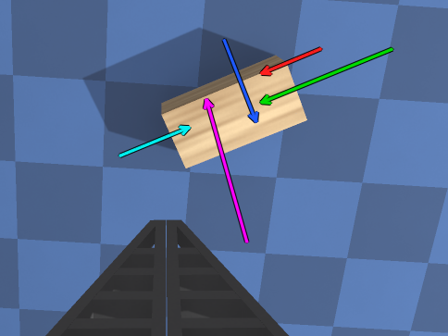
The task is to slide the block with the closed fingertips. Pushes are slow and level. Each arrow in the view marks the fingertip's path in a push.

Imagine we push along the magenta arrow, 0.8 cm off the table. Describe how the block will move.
It slides, and turns clockwise by about 35° (seen from above).
